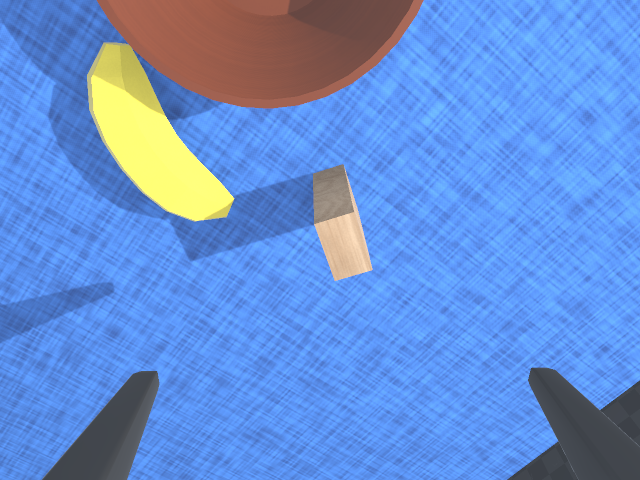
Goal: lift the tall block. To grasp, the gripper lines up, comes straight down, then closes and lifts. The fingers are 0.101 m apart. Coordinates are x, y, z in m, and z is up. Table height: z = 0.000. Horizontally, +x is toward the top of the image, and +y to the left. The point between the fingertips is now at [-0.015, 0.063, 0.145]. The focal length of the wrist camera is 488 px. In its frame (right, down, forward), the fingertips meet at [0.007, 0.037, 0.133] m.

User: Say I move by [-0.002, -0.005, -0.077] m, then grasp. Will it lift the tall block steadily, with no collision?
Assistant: No.

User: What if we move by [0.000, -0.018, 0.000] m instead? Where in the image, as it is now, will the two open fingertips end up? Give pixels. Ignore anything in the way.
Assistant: [225, 376] and [594, 373]

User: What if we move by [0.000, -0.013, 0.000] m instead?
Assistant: [206, 377] and [575, 373]

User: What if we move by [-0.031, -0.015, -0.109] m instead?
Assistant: [257, 275] and [458, 274]

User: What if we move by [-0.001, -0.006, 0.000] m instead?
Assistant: [180, 381] and [548, 377]

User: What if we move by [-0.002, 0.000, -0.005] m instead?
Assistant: [164, 371] and [520, 368]

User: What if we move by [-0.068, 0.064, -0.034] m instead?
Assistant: [42, 454] and [301, 451]

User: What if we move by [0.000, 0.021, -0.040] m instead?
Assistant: [127, 298] and [421, 297]
